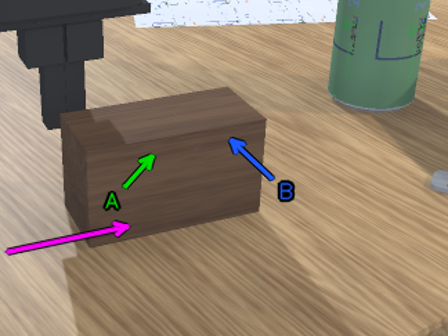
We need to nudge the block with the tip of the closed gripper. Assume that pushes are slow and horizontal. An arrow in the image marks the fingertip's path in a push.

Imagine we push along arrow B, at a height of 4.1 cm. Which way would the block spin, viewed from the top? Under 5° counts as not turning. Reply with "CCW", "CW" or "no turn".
CCW
